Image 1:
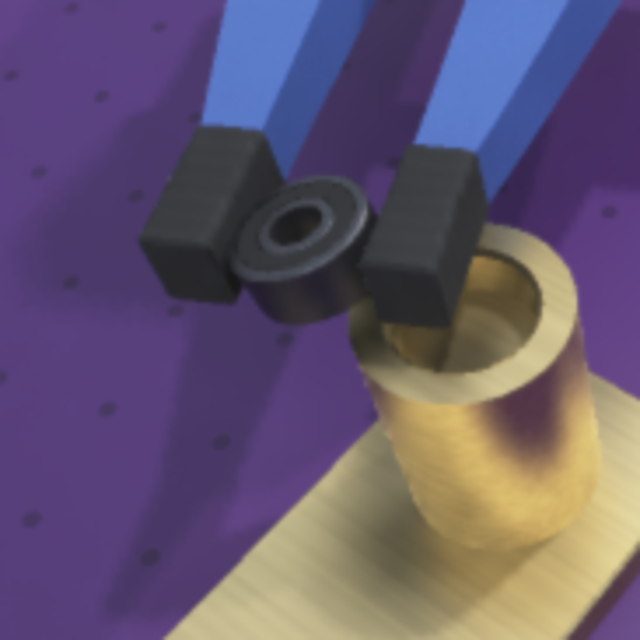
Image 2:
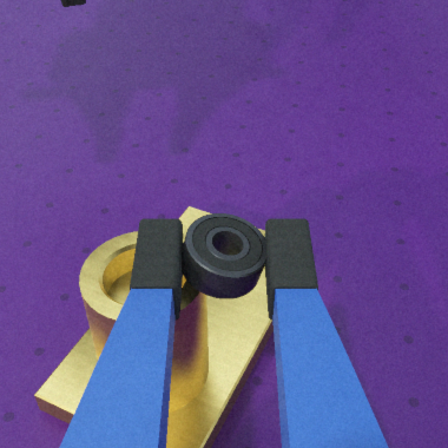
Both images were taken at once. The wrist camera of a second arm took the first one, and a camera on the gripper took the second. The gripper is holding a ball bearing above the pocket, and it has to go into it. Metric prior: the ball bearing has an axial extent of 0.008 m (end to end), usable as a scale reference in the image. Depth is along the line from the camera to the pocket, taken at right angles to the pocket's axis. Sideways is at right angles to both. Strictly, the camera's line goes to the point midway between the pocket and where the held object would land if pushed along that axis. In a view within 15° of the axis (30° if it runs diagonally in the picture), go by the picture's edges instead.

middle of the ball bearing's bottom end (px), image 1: [324, 270]
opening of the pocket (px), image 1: [462, 309]
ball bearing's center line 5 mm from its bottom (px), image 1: [305, 240]
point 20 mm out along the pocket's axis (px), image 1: [430, 194]
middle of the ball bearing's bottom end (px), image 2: [220, 265]
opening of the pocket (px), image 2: [143, 273]
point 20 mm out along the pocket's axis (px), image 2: [133, 203]
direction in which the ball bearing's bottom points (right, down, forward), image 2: [-0.22, 0.66, 0.72]
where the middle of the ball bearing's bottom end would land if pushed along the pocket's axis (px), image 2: [220, 276]
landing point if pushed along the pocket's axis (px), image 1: [331, 288]
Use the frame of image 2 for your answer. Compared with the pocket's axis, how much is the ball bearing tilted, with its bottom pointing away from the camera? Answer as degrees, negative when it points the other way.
5
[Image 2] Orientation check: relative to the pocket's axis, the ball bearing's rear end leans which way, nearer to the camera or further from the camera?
nearer
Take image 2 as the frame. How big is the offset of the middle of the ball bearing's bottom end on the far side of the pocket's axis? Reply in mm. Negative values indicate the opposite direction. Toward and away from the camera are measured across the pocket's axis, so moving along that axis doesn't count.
-2.8
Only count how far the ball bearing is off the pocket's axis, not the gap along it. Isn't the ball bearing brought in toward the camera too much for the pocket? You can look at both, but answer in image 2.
Yes
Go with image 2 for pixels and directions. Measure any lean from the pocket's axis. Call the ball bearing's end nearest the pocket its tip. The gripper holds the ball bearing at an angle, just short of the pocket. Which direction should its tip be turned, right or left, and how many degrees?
Right, 12 degrees
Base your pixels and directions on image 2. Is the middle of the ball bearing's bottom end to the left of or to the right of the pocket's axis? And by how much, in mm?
right, 16.9 mm
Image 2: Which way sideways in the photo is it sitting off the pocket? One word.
right
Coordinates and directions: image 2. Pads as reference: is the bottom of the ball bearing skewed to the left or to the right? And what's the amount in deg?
left, 12 degrees
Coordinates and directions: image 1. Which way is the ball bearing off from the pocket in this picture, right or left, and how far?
Left, 14.1 mm
